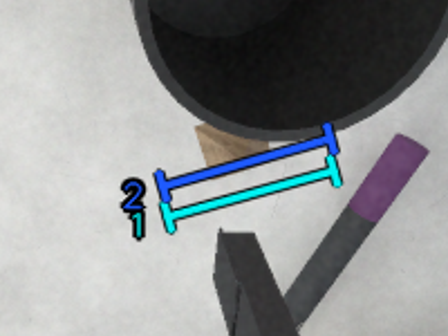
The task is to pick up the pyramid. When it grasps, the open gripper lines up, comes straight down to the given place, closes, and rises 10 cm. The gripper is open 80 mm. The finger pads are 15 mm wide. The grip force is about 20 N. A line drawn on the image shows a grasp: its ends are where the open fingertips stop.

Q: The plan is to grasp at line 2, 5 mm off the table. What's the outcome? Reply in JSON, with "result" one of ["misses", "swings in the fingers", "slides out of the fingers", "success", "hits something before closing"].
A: {"result": "slides out of the fingers"}
